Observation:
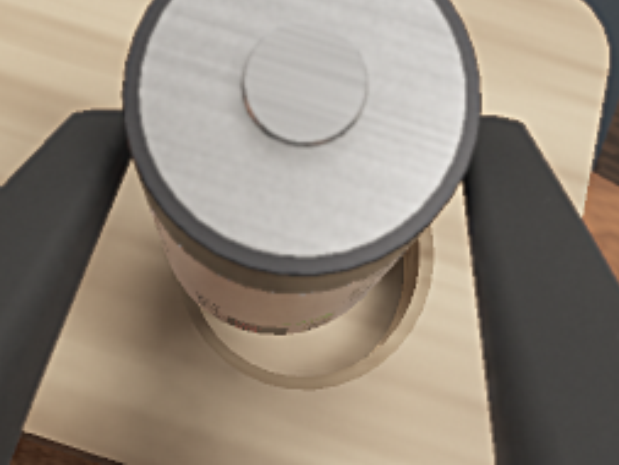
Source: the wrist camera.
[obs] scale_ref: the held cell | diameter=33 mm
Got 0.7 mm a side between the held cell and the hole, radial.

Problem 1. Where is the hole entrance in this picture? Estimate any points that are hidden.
(306, 247)
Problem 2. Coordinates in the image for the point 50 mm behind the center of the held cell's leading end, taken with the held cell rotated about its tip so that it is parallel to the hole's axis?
(314, 101)
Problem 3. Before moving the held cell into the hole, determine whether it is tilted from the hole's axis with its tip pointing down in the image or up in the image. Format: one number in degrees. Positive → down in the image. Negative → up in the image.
-2
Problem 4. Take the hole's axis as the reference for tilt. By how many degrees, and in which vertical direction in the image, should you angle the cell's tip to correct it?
2° down
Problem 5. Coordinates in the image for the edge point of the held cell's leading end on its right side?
(397, 209)
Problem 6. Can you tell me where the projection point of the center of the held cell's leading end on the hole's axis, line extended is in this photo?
(314, 231)
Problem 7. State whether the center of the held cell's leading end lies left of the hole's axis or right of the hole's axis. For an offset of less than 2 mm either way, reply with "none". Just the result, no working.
Left
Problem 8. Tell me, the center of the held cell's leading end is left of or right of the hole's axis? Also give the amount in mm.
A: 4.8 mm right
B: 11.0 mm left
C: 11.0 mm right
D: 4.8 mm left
D
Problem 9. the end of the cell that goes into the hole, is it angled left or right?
right
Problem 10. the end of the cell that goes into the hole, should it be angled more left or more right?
left
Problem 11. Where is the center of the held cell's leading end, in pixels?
(279, 206)
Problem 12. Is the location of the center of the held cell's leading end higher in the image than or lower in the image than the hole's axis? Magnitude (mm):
Higher, 3.2 mm
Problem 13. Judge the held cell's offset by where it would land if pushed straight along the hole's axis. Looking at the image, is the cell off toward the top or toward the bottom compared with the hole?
It's off toward the top of the image.
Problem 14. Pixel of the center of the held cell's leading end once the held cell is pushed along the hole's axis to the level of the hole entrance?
(274, 223)
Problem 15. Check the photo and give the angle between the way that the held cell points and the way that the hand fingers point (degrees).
42 degrees
